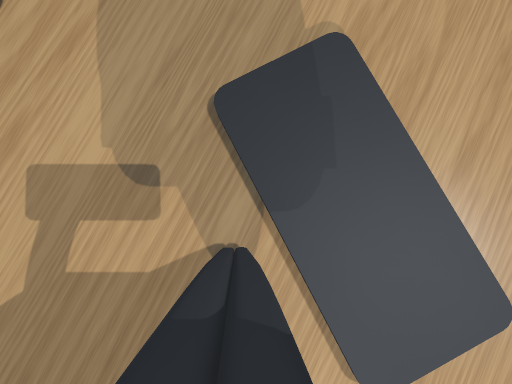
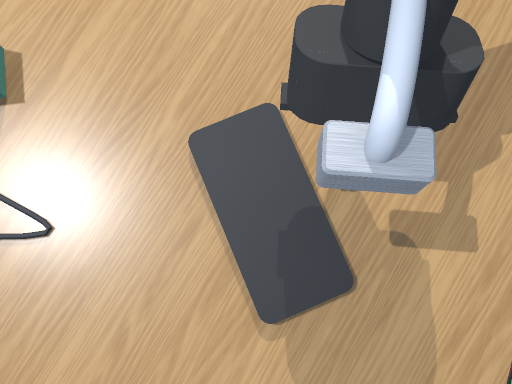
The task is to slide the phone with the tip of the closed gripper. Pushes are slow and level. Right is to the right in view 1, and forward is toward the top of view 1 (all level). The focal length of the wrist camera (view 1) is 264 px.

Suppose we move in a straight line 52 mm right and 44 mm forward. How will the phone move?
It slides, and turns clockwise by about 25° (seen from above).
